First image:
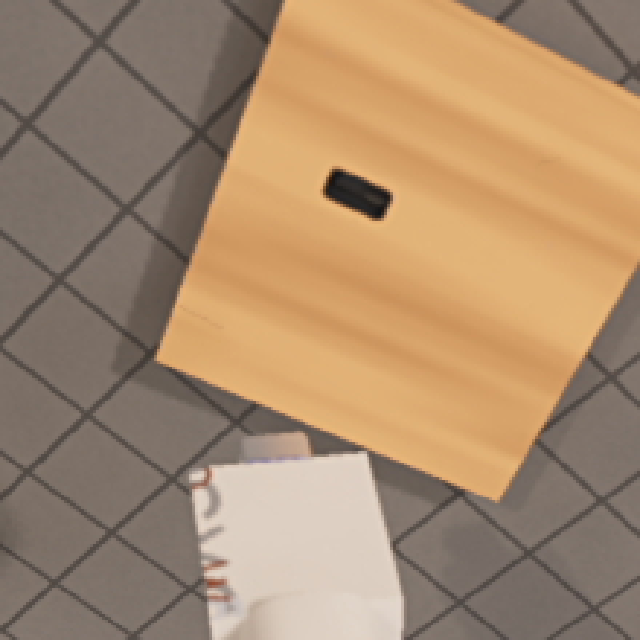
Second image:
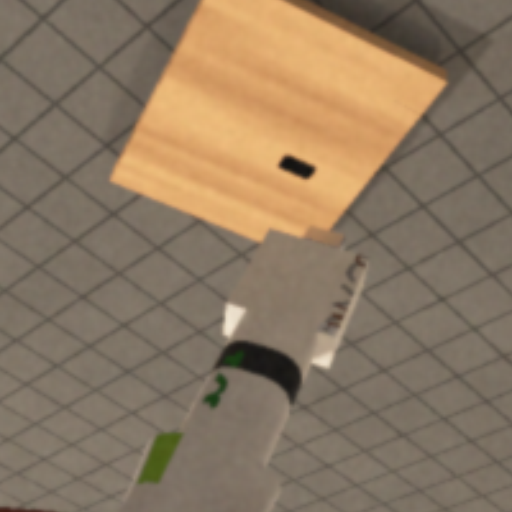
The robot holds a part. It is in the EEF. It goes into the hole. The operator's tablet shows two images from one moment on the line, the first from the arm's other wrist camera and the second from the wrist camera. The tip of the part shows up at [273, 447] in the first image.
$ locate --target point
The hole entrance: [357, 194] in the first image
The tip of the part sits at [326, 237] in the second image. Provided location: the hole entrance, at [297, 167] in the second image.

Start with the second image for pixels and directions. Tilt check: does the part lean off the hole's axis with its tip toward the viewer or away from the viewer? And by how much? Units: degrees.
7.3° away
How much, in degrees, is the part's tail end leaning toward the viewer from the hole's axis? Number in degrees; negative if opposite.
7.3
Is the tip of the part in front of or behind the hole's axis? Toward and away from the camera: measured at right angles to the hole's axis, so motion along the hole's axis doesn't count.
In front
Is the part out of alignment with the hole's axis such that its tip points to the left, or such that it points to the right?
Right
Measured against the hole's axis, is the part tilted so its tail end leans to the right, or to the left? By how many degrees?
15.3° left
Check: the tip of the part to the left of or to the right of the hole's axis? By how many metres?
0.0056 m right
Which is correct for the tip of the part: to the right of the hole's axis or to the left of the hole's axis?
Right
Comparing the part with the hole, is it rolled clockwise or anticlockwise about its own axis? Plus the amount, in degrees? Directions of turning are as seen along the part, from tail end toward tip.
22.4° anticlockwise
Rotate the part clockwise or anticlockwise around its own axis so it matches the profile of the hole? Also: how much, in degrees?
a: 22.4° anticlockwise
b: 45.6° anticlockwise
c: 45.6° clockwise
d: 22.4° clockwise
d
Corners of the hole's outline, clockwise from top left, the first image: [333, 165], [393, 194], [380, 222], [321, 194]
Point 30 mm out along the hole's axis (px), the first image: [317, 345]
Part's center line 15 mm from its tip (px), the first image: [294, 556]
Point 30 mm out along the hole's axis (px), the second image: [289, 283]
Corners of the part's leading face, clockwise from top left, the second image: [308, 224], [347, 235], [343, 251], [305, 240]
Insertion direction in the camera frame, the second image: [0.07, -0.76, 0.64]
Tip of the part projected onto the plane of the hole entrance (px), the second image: [329, 120]
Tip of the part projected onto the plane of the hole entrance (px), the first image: [316, 290]
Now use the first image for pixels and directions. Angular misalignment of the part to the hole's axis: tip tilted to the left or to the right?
Left
